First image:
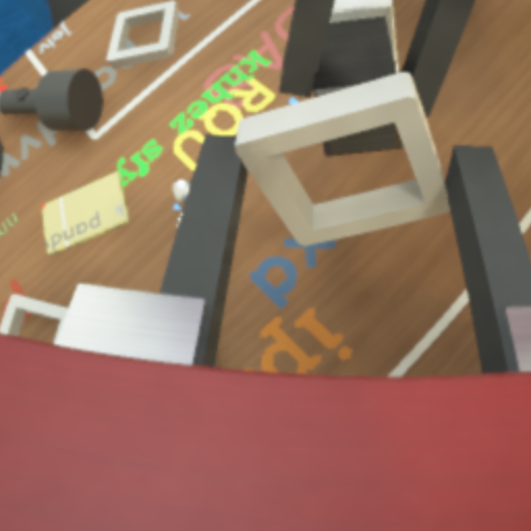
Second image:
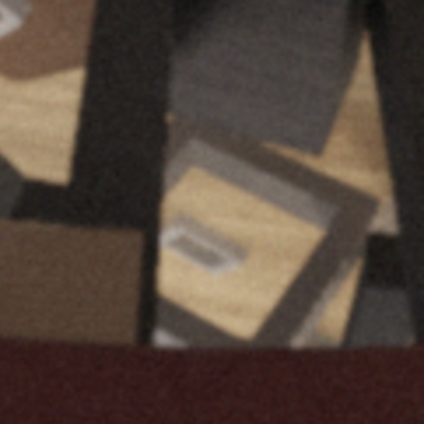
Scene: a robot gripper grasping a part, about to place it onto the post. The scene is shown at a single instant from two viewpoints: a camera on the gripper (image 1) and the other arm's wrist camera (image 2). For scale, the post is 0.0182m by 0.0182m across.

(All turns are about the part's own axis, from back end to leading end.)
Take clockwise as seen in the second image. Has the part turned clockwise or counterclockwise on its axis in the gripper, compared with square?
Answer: Clockwise
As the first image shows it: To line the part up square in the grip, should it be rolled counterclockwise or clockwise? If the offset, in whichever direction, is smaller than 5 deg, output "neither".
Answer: Clockwise
